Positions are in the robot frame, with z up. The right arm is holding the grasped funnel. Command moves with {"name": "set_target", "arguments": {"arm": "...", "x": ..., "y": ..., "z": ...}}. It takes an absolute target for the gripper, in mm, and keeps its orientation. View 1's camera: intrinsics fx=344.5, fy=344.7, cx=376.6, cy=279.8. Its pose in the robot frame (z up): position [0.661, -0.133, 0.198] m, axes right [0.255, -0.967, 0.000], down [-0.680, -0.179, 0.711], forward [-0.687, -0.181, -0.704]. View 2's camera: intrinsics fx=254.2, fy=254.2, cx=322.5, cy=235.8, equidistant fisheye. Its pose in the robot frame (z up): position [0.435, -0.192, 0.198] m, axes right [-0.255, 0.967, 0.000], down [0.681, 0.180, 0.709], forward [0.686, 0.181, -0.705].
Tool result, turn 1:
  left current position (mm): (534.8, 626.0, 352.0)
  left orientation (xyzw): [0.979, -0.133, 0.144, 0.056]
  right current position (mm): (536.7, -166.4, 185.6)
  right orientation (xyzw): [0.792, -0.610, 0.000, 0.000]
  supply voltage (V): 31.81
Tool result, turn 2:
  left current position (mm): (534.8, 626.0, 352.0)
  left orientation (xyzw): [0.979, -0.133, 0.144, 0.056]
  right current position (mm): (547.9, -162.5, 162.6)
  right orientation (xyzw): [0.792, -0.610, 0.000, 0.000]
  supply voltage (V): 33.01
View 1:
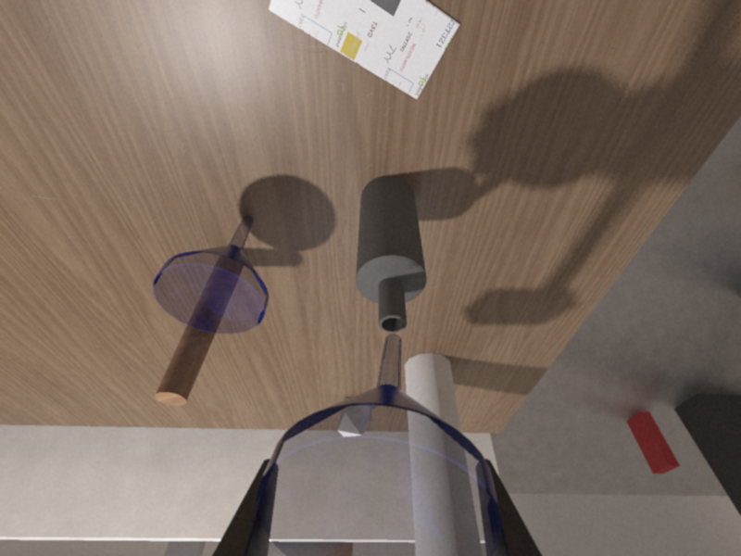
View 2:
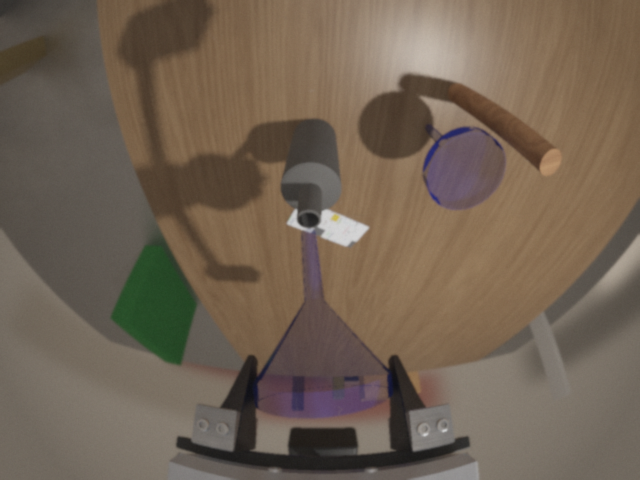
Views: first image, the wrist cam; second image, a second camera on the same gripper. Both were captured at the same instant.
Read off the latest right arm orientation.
[0.792, -0.610, 0.000, 0.000]

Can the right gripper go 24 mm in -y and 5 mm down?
{"name": "set_target", "arguments": {"arm": "right", "x": 547.9, "y": -186.5, "z": 157.6}}

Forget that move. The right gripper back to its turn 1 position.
{"name": "set_target", "arguments": {"arm": "right", "x": 536.7, "y": -166.4, "z": 185.6}}

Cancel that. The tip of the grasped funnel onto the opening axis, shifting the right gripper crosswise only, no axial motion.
{"name": "set_target", "arguments": {"arm": "right", "x": 547.9, "y": -162.6, "z": 162.6}}
